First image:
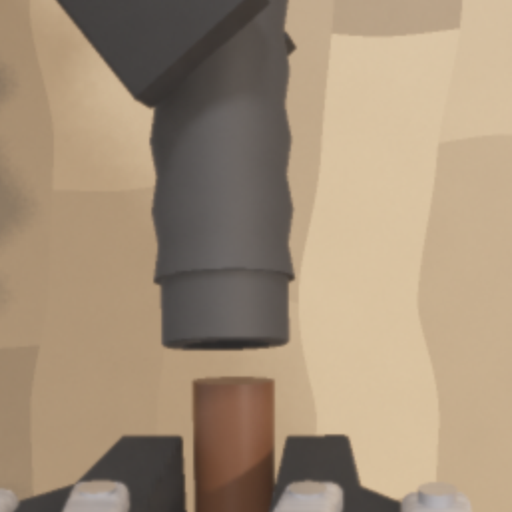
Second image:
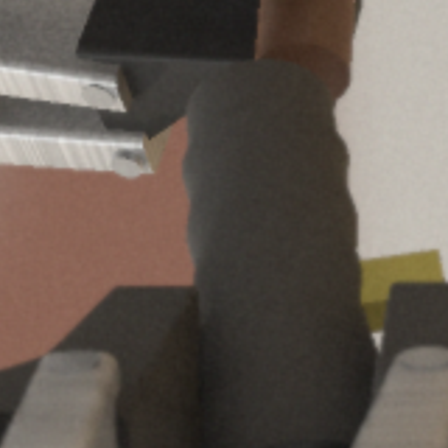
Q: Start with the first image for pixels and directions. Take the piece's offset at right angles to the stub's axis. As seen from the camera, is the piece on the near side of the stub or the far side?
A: near
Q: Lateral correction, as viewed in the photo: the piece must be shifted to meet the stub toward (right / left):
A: Right
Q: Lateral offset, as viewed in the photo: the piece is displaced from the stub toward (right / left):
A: Left
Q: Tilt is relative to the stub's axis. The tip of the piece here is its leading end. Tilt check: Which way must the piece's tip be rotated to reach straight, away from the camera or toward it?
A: The tip must be rotated 9° away from the camera.
